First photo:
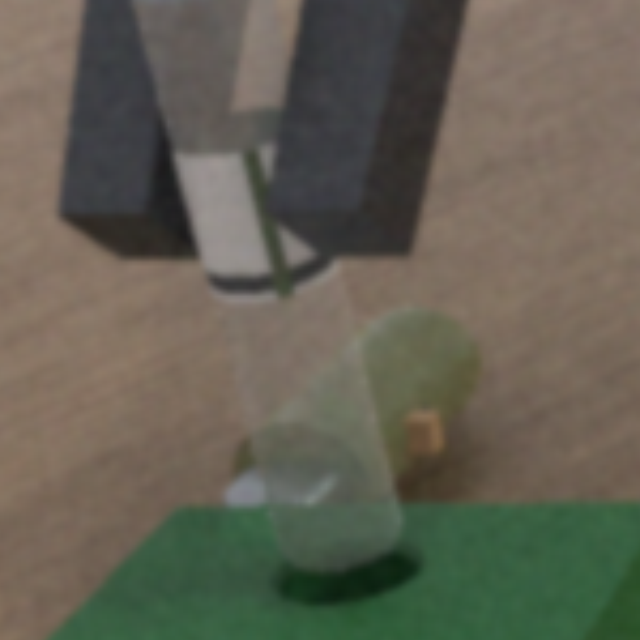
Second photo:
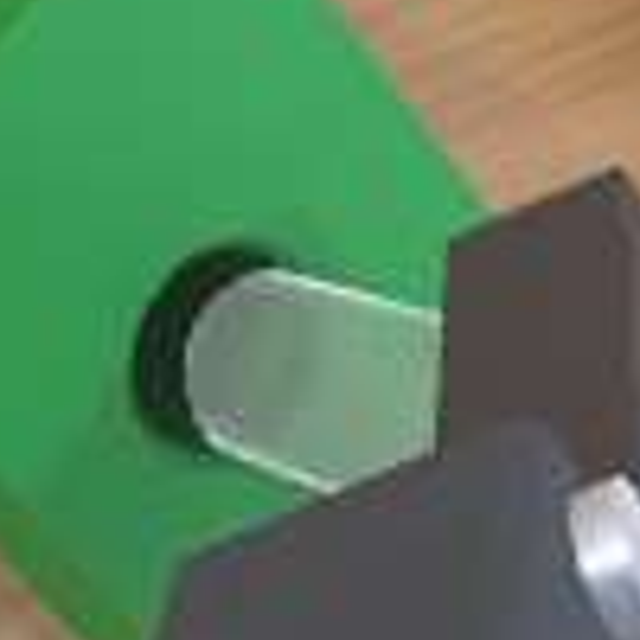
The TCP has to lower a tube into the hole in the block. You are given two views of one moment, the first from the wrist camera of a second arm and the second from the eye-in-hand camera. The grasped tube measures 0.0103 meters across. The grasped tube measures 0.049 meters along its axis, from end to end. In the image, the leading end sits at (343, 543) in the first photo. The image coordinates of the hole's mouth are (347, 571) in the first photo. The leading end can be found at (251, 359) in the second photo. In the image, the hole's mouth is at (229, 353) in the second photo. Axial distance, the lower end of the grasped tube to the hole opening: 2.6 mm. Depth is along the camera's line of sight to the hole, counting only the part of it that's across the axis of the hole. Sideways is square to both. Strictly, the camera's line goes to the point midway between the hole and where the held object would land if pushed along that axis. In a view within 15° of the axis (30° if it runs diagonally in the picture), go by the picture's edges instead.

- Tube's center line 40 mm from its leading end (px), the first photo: (228, 95)
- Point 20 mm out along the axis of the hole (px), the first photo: (305, 351)
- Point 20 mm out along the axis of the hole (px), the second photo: (418, 438)
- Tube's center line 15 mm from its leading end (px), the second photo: (409, 412)
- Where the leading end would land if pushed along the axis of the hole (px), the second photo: (229, 349)
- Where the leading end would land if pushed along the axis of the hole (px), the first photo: (348, 571)

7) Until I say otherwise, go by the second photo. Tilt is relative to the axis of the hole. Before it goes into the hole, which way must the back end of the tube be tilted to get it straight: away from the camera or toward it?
The back end must be tilted 3.0° toward the camera.

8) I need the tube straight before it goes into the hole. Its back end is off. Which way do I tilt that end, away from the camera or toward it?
Toward the camera.

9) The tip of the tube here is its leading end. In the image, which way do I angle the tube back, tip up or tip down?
Tip up

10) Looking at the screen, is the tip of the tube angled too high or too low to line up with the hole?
Too low
